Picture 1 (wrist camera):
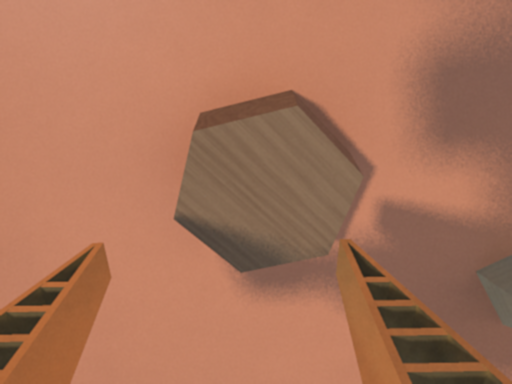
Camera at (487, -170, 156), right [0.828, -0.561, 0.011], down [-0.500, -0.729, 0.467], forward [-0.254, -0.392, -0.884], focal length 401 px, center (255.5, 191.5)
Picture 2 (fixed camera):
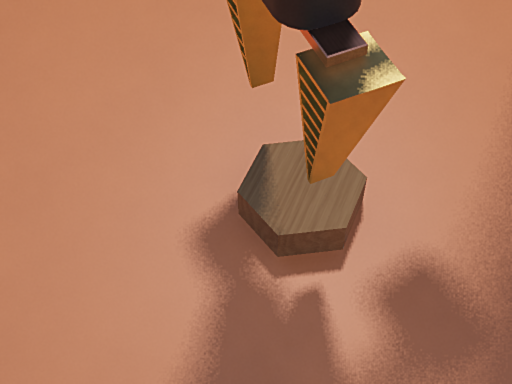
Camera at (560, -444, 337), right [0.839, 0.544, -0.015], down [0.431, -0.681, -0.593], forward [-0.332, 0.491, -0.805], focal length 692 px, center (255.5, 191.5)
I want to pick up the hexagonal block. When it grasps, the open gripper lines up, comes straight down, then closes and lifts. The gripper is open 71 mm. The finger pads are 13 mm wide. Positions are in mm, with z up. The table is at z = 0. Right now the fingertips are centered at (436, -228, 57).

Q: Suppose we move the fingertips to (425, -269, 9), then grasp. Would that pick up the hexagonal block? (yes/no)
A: no

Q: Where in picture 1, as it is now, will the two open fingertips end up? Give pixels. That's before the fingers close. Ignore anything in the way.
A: (184, 267) and (338, 264)

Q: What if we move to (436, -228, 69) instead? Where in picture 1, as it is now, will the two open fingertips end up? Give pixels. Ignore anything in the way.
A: (94, 286) and (345, 282)

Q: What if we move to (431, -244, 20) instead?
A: (154, 236) and (328, 234)
